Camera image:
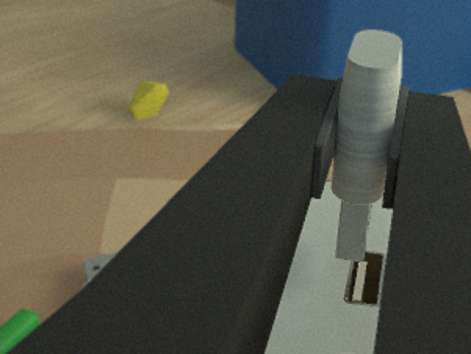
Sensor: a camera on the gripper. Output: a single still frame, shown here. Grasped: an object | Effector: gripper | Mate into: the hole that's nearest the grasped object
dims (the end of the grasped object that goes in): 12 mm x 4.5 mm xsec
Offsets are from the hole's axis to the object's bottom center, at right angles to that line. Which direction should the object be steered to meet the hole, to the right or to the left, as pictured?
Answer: It should be steered to the right.
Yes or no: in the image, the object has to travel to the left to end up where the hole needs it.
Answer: No
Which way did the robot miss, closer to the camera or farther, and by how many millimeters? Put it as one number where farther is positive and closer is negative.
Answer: +1.8 mm
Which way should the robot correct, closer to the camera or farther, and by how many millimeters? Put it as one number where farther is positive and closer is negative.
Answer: -1.8 mm
